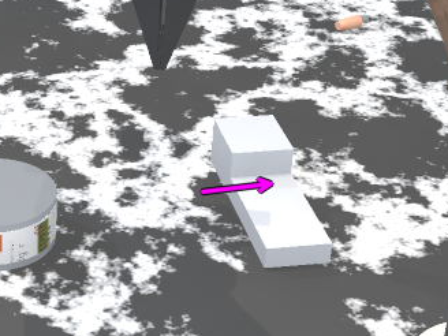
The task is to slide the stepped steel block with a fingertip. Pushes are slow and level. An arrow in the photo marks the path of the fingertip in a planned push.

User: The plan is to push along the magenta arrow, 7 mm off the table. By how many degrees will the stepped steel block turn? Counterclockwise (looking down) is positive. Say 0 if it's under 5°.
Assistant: -20
